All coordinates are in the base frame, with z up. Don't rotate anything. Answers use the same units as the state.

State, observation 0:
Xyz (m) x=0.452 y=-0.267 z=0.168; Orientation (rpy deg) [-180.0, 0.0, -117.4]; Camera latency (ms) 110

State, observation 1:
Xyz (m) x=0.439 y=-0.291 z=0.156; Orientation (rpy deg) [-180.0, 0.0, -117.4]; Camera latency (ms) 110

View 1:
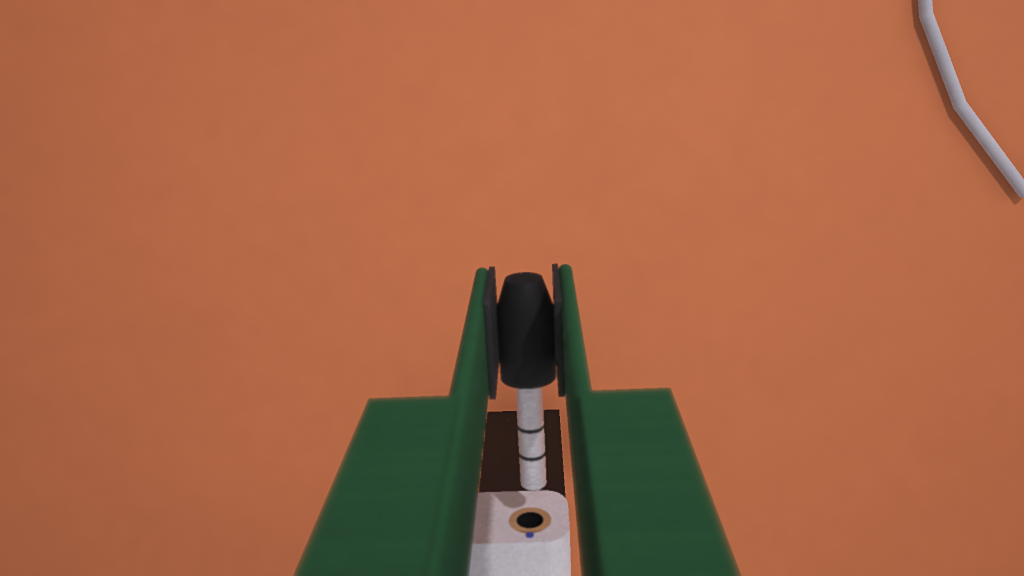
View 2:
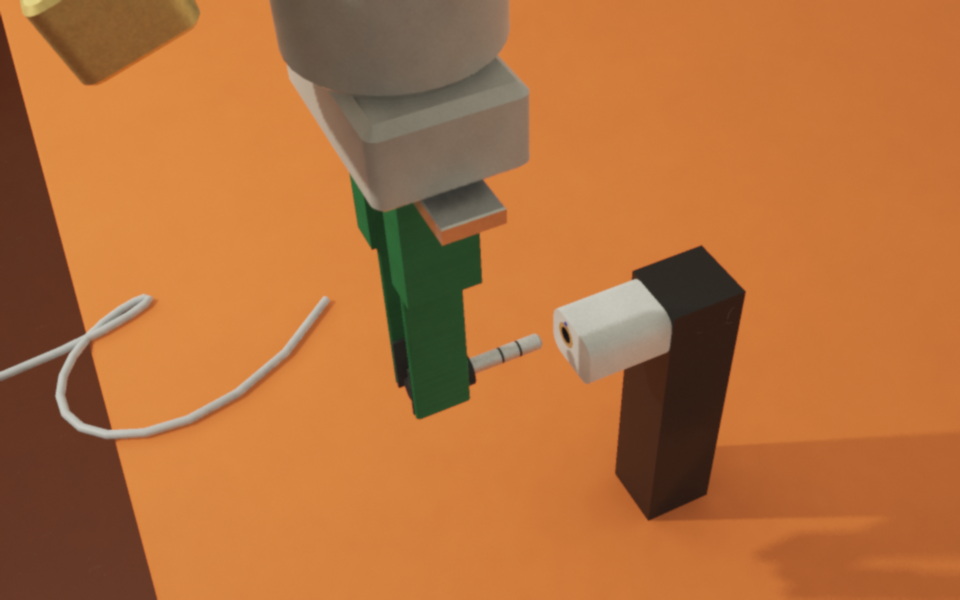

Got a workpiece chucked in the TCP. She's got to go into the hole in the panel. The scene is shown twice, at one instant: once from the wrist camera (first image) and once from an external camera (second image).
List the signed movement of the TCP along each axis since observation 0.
x=-0.013 y=-0.024 z=-0.012
